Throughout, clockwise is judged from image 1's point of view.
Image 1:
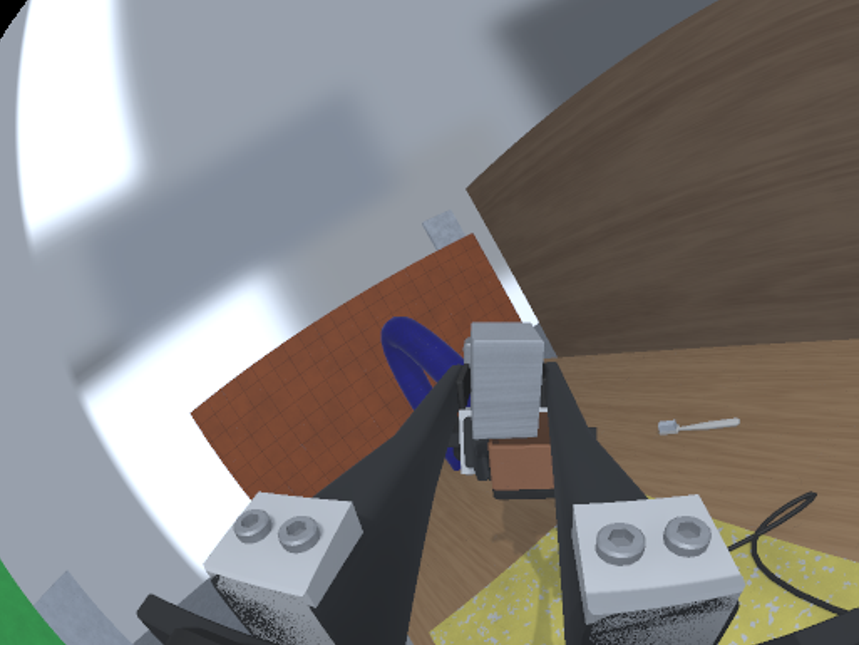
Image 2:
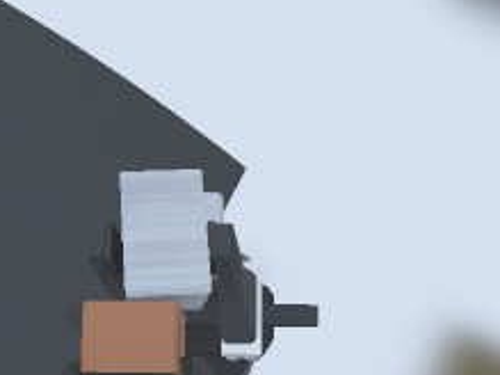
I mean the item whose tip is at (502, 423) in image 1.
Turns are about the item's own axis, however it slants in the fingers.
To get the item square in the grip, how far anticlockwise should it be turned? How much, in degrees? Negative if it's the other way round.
-10

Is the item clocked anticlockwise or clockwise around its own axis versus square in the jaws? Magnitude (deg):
10 deg anticlockwise
